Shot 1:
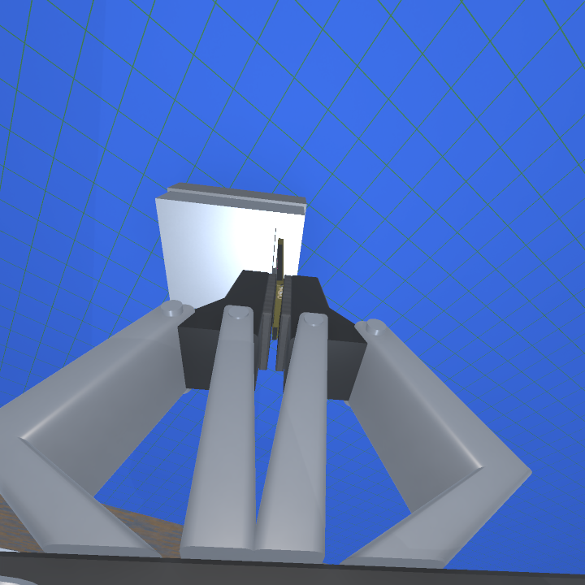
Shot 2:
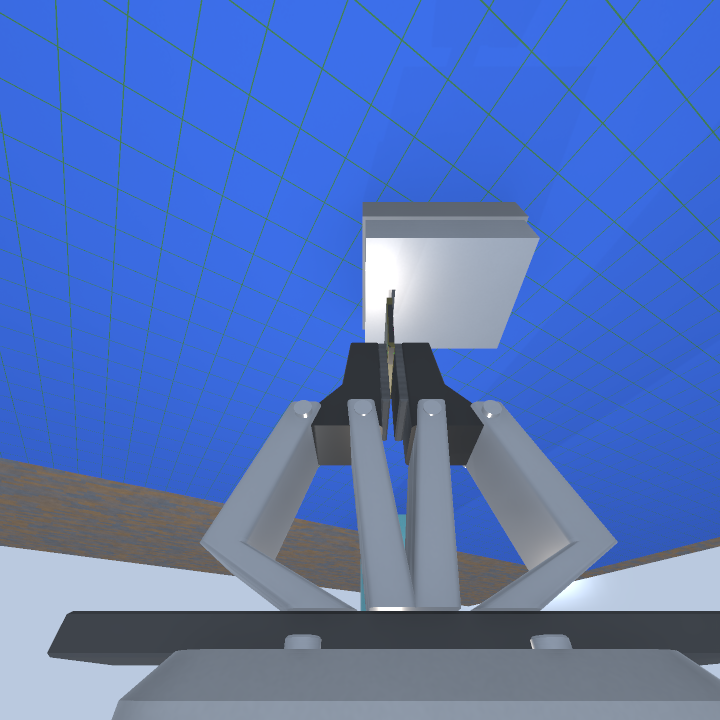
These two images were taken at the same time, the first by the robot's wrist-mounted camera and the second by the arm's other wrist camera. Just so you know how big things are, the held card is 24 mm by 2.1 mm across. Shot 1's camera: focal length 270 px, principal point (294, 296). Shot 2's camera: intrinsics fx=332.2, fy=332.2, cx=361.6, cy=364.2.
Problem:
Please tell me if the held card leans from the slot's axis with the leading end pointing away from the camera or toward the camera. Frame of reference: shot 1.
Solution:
Toward
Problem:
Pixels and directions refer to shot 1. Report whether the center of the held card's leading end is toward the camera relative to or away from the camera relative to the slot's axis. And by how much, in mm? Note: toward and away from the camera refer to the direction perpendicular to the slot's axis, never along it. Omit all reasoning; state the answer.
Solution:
Away, 0.6 mm
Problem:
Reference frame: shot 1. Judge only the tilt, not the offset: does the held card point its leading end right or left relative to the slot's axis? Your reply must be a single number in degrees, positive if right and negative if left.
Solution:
-3
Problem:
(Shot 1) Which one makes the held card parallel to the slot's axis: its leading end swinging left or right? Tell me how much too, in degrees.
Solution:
Right, 3°
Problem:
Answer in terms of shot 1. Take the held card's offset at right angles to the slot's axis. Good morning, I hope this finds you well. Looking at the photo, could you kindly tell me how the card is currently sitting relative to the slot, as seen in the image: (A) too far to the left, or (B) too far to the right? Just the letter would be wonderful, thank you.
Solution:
B
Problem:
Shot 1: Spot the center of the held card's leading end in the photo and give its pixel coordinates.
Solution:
(278, 264)
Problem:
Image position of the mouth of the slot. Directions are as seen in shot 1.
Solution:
(276, 255)
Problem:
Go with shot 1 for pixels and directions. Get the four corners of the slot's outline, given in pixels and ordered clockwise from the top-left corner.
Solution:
(275, 228), (281, 228), (276, 280), (271, 279)
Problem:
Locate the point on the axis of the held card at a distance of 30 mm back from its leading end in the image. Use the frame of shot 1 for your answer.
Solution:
(277, 311)
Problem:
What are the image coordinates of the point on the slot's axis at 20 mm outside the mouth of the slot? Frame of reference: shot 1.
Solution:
(273, 276)
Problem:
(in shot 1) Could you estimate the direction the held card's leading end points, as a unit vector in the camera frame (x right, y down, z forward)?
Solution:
[-0.03, -0.61, 0.79]
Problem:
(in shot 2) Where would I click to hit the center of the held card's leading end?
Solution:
(387, 324)
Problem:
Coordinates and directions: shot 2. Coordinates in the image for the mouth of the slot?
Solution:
(390, 314)
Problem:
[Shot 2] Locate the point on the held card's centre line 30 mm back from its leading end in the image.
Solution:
(389, 373)
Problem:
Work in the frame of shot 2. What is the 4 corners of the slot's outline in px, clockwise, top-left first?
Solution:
(388, 289), (395, 289), (391, 337), (385, 337)
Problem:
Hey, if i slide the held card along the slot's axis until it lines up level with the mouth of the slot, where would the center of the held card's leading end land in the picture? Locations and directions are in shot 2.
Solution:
(386, 313)
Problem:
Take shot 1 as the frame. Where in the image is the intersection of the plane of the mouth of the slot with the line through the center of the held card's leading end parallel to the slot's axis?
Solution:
(279, 257)
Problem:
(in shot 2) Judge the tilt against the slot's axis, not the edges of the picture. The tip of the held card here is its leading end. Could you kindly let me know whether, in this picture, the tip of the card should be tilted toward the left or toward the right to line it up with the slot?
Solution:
The tip should be tilted toward the left.
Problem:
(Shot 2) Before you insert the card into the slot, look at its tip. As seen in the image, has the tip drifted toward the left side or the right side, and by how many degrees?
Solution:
The right side, 2 degrees
